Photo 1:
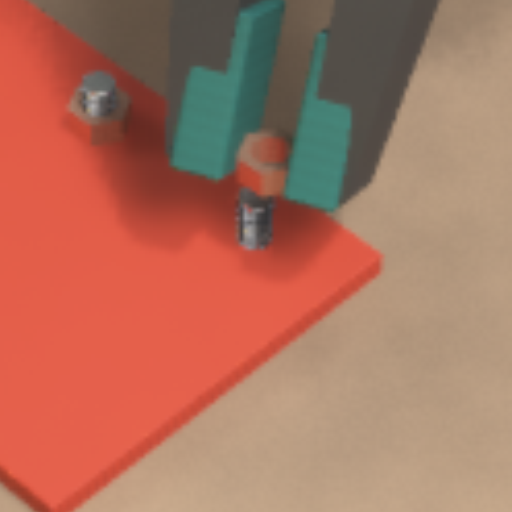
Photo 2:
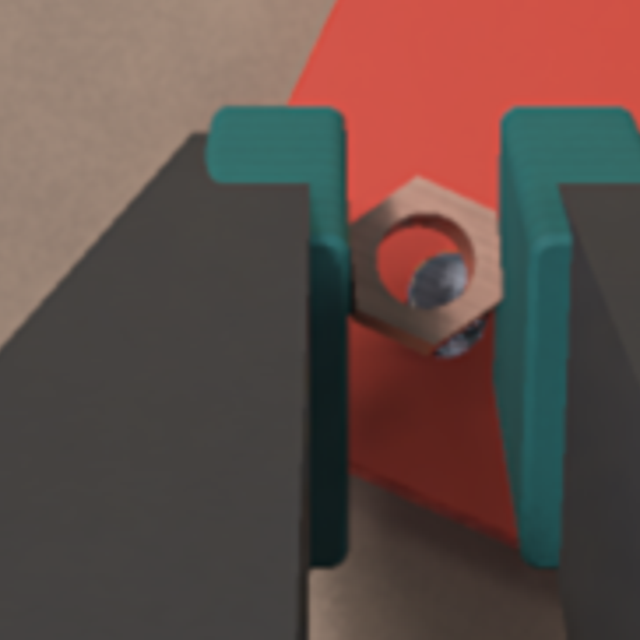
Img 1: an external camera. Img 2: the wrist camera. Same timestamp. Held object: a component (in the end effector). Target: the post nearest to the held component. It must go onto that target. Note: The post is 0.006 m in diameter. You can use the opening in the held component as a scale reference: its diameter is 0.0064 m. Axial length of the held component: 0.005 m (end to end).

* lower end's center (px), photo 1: (271, 175)
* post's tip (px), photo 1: (255, 195)
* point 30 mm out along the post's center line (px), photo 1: (260, 54)
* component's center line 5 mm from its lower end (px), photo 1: (270, 151)
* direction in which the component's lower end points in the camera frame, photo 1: [0.03, 0.62, 0.78]
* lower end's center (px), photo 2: (418, 274)
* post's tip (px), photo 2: (451, 291)
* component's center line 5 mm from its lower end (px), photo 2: (426, 260)
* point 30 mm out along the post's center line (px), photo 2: (477, 186)
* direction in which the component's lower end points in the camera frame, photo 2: [-0.07, 0.17, 0.98]
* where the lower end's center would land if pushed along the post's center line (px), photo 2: (415, 291)
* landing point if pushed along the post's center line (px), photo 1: (270, 200)

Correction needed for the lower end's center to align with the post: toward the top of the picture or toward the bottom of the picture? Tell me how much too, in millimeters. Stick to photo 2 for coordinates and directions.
0.0 mm

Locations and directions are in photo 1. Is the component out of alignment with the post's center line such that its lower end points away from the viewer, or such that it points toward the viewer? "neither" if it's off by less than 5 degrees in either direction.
neither
